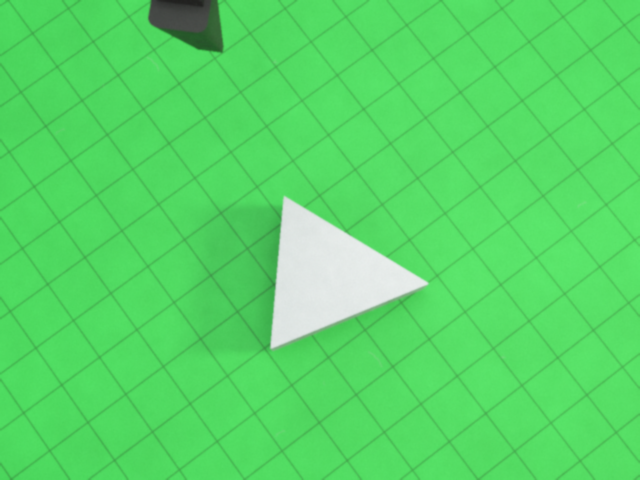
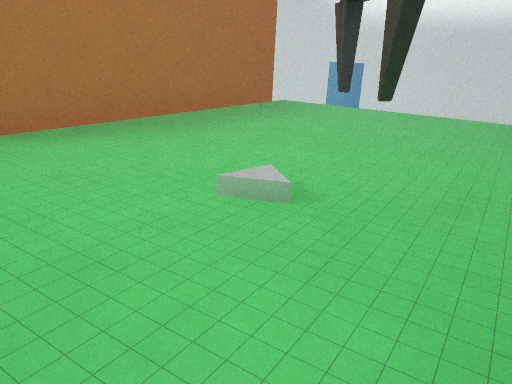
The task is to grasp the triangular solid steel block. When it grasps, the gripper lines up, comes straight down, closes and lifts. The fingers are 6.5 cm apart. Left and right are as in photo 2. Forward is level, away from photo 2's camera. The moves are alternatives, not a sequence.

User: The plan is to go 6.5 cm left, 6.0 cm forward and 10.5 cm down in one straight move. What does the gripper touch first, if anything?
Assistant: The triangular solid steel block

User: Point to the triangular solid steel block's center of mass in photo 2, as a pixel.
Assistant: (259, 183)

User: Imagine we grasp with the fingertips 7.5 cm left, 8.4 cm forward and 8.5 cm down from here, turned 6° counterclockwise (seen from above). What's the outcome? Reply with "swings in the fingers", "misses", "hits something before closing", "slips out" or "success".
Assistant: misses
